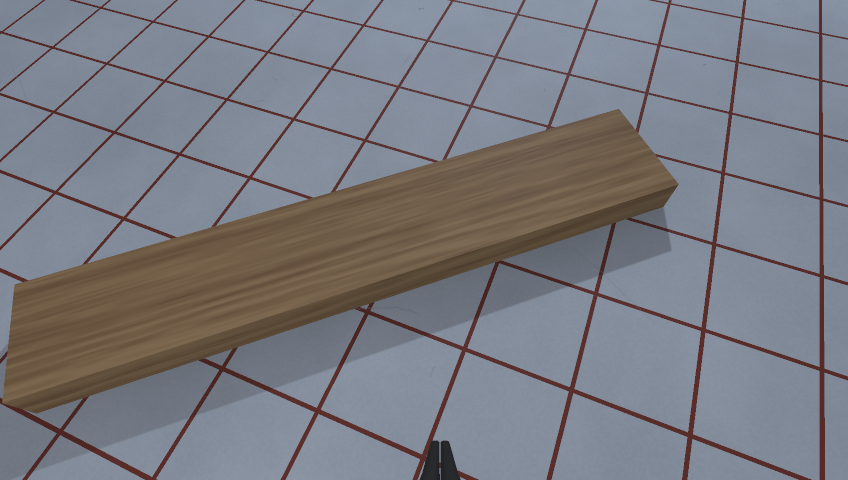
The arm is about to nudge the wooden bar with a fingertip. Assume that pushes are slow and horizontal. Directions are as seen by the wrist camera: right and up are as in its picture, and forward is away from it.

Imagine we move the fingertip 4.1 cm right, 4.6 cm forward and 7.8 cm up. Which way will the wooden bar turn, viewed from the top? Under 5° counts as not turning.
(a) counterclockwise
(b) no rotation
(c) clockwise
a

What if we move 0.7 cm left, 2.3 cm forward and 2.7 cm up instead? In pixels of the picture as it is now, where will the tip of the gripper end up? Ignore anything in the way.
(412, 330)
